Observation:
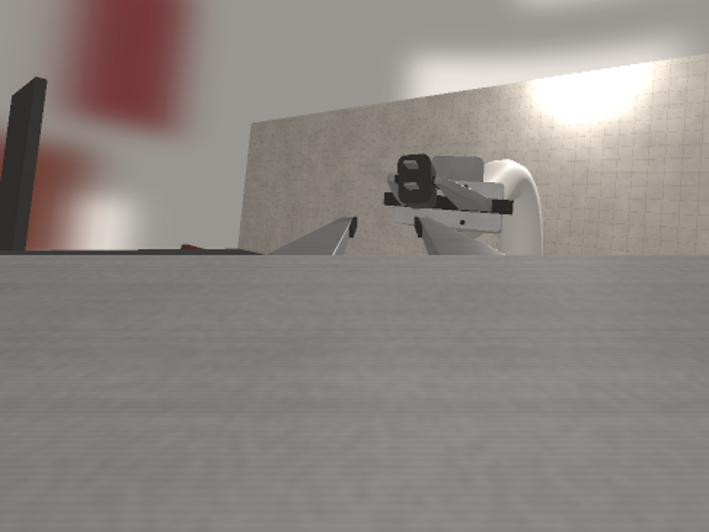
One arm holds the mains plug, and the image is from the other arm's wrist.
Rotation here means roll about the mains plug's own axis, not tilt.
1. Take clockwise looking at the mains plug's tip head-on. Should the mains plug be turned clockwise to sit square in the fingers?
Yes
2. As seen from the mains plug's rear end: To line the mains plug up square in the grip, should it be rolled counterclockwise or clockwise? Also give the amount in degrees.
Counterclockwise, 7 deg
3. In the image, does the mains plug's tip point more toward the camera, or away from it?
Toward
